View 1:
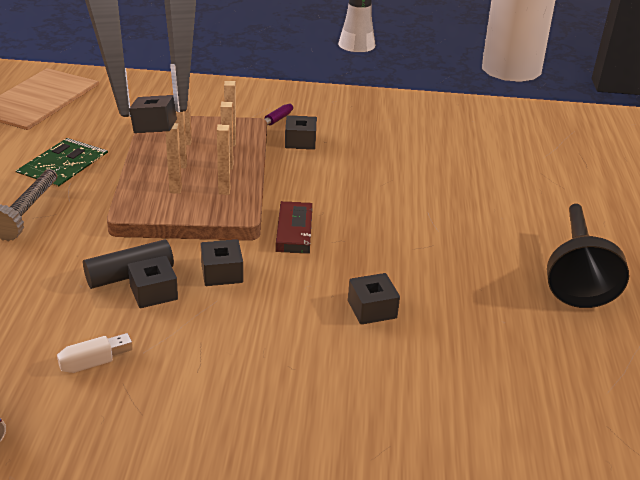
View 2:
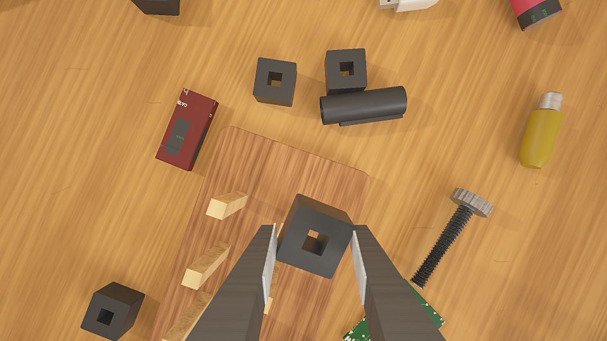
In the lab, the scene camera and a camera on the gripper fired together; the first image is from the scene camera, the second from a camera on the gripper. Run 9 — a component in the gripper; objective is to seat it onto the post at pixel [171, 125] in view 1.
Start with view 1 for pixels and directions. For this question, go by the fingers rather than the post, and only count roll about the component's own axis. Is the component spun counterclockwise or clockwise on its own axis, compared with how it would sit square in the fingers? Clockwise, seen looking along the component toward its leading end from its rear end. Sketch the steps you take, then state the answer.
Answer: Across its leading end, its midline runs from (137, 127) to (173, 125)
Square in the fingers, that would run from (137, 129) to (173, 122)
So it's rolled about 24° clockwise
=> clockwise

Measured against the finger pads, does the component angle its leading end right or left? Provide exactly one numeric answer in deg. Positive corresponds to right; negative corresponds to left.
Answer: 6

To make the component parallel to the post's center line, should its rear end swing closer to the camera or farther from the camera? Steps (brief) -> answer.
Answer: Leading end at (155, 126)
10 mm back along its center line: (153, 111)
If it were straight, that would be at (154, 112)
The difference has a component of 1.2 px farther from the camera
At about 0.71 px/mm, that's 1.2 / 0.71 = 1.7 mm
Its rear end leans asin(1.7 / 10) = 10° that way, so its leading end points closer to the camera
=> closer

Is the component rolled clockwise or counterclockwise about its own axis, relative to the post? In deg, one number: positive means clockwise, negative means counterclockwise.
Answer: 4

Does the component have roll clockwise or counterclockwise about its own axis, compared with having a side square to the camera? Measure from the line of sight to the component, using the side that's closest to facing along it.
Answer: clockwise

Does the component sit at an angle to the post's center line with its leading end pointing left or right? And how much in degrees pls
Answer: 5° right

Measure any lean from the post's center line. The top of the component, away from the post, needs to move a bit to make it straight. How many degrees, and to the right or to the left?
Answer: 5° to the right

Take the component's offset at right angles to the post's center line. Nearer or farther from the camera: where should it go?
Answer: farther

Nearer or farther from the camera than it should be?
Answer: nearer
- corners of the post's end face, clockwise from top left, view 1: (166, 122), (178, 123), (177, 128), (165, 128)
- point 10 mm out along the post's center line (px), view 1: (171, 112)
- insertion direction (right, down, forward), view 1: [-0.05, 0.81, 0.58]
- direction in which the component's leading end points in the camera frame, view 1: [0.08, 0.89, 0.45]
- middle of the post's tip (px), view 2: (286, 233)
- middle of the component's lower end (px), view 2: (311, 226)
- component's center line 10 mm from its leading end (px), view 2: (313, 235)
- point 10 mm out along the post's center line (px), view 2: (285, 238)
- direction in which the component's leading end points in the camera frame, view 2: [-0.07, -0.18, 0.98]
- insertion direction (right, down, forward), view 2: [0.00, 0.00, 1.00]
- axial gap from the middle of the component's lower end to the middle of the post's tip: 3.4 mm
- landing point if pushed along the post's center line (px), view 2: (311, 225)
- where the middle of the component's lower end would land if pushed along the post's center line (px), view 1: (156, 130)

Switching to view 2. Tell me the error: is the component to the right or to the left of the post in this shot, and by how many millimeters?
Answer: To the right, 11.3 millimeters

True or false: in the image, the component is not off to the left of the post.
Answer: True

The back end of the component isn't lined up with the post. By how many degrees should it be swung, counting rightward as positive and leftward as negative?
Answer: -4°

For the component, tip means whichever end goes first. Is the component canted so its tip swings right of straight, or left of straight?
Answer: Left
